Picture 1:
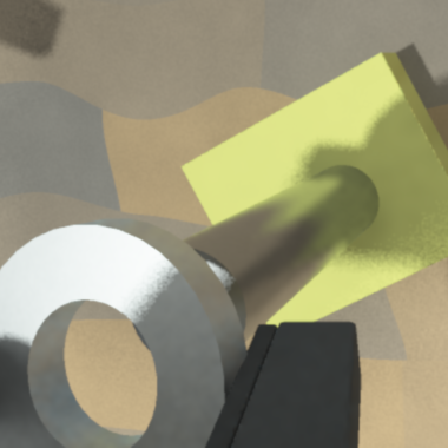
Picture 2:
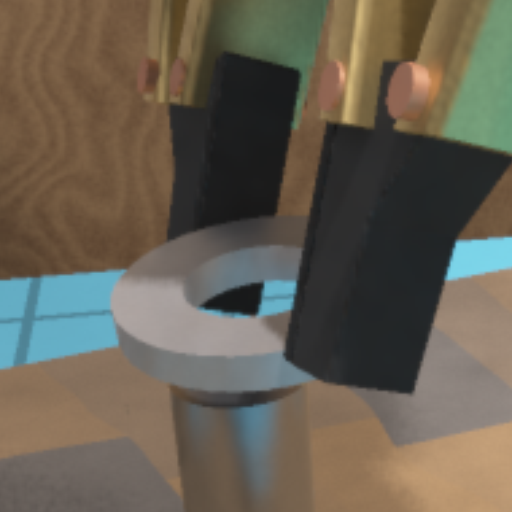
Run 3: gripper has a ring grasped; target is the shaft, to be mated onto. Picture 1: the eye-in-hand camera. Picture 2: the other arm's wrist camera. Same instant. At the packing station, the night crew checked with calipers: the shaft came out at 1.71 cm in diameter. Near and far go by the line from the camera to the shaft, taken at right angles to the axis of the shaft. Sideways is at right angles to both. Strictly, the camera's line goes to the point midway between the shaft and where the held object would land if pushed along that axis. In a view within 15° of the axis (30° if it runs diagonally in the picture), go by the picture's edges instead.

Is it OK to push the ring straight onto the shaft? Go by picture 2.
Not yet. Swing the ring's rear end 4 deg right and 6 deg away from the camera, pivoting on its leading end. Move the ring 3.6 mm left and 1.6 mm away from the camera. Then push it straight on.
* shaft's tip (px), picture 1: (186, 309)
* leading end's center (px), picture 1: (123, 361)
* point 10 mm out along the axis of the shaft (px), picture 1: (132, 346)
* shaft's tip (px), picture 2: (238, 377)
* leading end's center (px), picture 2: (263, 316)
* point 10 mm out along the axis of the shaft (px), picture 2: (231, 299)
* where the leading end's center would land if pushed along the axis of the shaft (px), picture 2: (268, 380)
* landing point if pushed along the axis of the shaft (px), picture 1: (169, 328)
